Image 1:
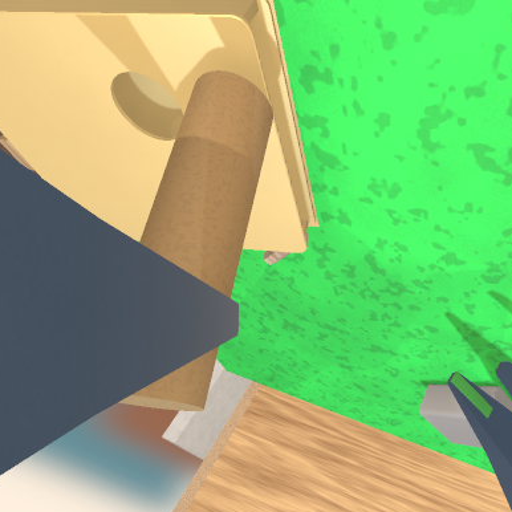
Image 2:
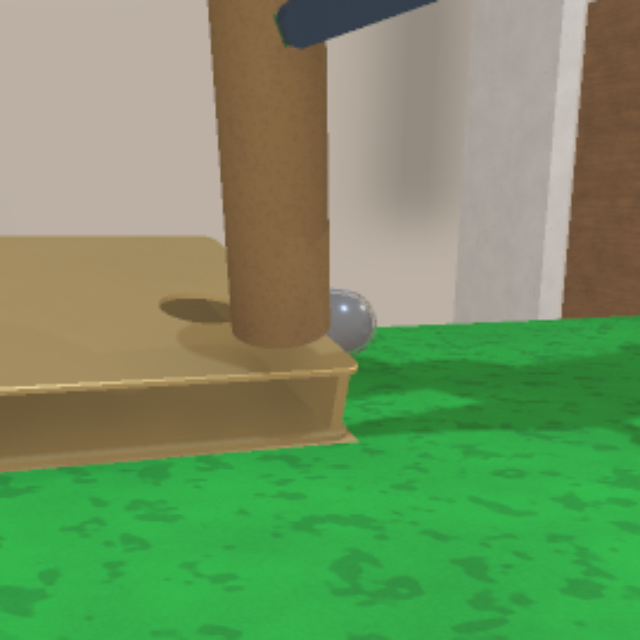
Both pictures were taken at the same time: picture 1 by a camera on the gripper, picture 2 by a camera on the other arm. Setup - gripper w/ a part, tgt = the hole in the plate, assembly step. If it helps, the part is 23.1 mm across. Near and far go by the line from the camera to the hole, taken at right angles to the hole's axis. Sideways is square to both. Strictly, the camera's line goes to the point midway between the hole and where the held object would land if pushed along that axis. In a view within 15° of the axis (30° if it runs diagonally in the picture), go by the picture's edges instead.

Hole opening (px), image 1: (148, 108)
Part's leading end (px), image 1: (234, 106)
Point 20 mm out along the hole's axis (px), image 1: (121, 144)
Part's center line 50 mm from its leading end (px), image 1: (193, 249)
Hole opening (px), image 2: (201, 307)
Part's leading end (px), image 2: (280, 325)
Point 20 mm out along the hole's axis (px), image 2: (209, 234)
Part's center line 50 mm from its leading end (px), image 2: (271, 109)
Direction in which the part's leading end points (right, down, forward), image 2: [0.08, 0.85, 0.52]
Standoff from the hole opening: 8.5 mm
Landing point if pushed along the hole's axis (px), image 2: (276, 358)
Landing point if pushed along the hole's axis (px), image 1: (243, 92)
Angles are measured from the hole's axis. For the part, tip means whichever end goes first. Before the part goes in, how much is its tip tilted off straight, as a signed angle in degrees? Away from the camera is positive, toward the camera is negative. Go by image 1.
-6.1°
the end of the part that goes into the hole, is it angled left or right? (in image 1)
left
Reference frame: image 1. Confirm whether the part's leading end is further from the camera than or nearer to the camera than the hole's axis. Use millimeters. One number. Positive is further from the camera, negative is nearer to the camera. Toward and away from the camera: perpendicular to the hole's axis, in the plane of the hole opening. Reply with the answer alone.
-31.1
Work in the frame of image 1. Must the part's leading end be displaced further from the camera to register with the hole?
Yes
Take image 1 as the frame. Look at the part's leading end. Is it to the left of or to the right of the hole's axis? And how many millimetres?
Right, 18.3 mm
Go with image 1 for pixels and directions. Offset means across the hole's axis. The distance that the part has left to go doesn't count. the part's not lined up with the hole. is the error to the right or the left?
to the right
